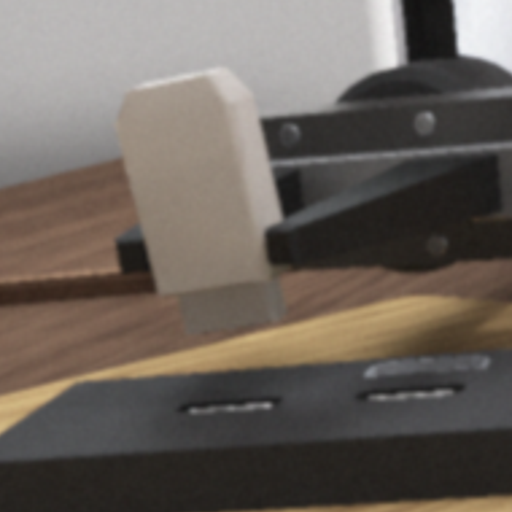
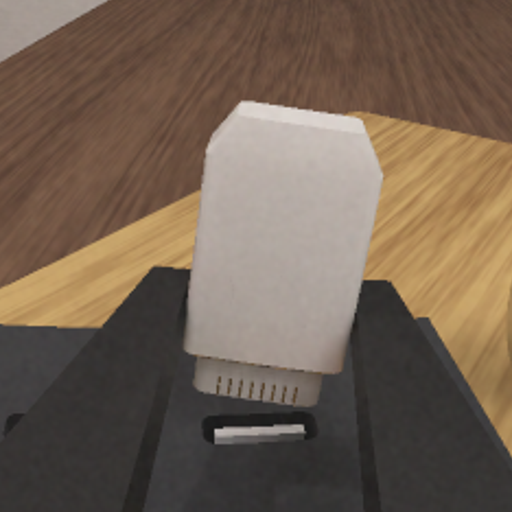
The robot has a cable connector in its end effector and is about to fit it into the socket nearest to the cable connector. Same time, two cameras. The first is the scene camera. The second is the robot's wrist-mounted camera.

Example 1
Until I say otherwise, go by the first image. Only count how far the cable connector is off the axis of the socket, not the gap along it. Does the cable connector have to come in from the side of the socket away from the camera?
Yes
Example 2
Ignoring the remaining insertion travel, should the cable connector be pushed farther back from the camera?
No.
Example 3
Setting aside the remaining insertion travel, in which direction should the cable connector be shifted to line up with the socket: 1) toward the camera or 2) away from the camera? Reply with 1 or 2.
1
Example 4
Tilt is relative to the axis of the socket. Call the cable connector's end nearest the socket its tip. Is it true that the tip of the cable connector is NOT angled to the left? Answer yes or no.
yes
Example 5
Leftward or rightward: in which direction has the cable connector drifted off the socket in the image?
Rightward
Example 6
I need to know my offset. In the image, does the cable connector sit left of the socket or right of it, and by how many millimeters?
Right of it, 3.7 mm
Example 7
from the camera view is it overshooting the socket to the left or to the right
to the right
